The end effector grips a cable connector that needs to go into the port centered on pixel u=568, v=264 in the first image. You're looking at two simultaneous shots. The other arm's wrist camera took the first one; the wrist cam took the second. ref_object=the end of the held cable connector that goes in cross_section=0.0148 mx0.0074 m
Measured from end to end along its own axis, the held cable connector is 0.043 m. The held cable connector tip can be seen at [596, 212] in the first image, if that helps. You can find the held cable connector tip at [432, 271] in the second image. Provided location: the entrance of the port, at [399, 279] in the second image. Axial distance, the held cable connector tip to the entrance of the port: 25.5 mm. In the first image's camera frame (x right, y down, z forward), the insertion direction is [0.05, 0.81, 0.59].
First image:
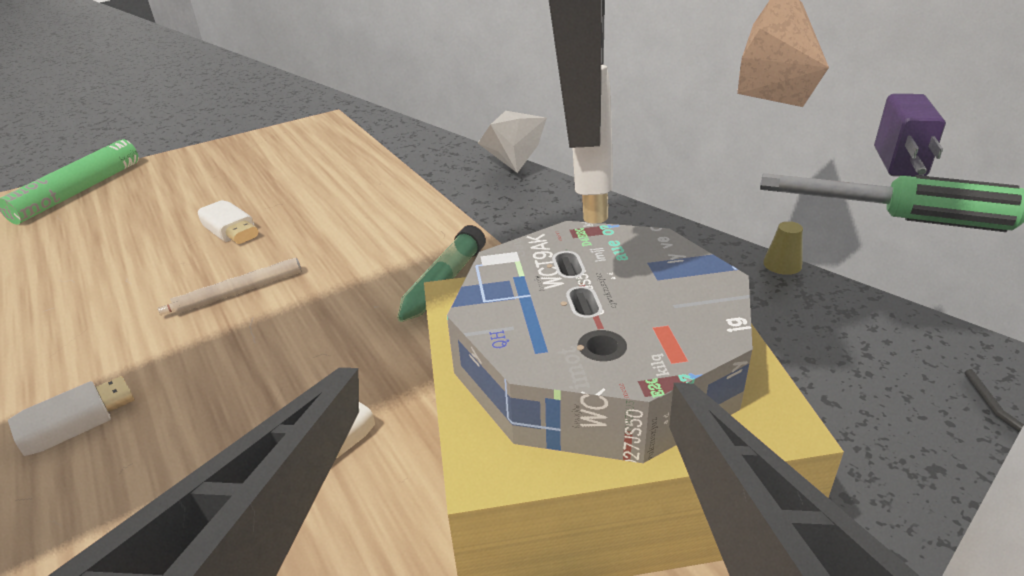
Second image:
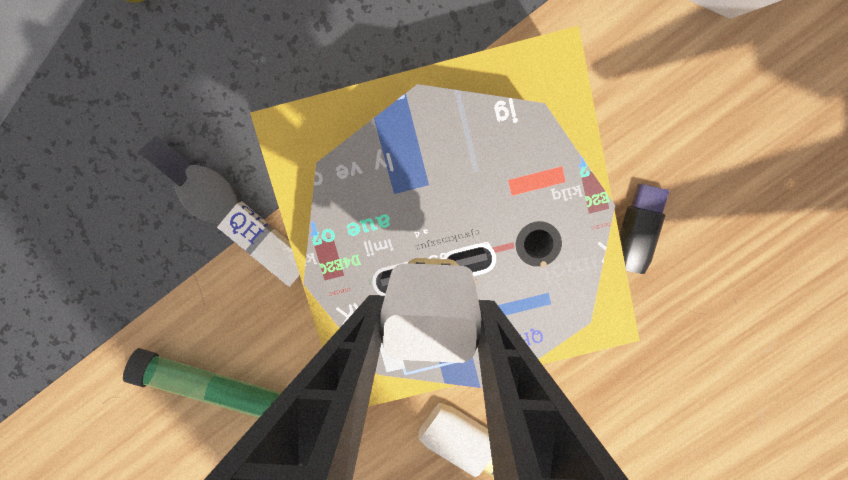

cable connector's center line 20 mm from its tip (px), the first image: [593, 152]
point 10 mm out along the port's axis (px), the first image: [568, 239]
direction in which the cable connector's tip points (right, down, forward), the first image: [0.11, 0.83, 0.55]
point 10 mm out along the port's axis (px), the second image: [398, 287]
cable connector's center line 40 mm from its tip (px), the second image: [430, 333]
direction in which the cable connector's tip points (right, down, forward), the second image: [0.03, -0.25, 0.97]
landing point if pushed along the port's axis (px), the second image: [430, 251]
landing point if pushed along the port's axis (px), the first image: [594, 280]

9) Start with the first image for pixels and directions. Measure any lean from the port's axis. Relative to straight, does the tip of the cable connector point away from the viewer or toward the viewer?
toward

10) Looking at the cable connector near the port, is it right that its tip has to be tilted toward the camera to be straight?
No

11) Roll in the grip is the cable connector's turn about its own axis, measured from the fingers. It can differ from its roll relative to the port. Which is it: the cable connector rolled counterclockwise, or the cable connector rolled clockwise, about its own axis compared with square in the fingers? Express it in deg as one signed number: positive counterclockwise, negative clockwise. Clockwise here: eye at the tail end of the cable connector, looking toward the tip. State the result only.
0

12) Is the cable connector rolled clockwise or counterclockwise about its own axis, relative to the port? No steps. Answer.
clockwise

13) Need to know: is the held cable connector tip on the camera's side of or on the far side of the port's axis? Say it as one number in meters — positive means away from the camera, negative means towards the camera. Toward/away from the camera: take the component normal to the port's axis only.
-0.0099

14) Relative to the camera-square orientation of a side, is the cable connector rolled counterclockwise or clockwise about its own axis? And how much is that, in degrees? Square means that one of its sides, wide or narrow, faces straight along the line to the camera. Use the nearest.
clockwise, 3°

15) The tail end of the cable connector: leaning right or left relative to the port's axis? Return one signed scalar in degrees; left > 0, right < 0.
4

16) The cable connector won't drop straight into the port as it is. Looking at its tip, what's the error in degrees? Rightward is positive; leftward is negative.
+4°

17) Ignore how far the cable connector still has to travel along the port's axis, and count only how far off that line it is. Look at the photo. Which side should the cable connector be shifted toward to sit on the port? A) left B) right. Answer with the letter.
A

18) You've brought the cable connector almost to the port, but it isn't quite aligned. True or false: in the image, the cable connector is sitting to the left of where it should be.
False
